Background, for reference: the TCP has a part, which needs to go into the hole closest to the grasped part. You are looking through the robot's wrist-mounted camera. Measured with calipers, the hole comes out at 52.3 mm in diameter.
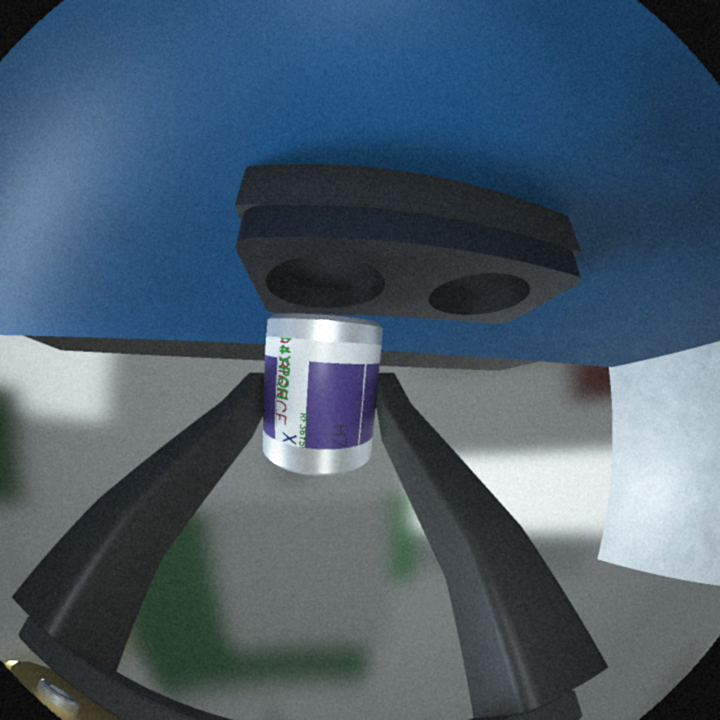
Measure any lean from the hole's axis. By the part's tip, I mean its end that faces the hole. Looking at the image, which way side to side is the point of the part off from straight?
Right
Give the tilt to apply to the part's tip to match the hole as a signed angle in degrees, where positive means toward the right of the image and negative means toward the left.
-3°
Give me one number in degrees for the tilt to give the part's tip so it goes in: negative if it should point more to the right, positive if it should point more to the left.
+3°
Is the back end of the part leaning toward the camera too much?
No
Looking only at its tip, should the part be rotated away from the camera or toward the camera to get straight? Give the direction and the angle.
Away from the camera, 15°
